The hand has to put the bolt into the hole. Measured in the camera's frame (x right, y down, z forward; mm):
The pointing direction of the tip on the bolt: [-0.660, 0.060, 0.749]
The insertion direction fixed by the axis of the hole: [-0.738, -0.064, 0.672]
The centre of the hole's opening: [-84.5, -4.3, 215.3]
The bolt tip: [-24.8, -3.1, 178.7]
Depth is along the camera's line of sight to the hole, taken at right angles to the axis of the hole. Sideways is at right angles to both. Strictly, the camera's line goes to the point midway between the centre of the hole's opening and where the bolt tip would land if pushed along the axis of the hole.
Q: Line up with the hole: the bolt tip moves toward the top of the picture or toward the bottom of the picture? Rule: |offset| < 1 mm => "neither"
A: Down

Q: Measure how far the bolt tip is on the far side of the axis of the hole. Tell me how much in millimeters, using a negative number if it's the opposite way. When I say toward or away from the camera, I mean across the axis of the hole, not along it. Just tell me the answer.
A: 13

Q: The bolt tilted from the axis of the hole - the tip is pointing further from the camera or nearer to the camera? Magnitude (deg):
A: 7 degrees further

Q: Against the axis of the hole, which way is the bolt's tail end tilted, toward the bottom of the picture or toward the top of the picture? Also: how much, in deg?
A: 7 degrees up
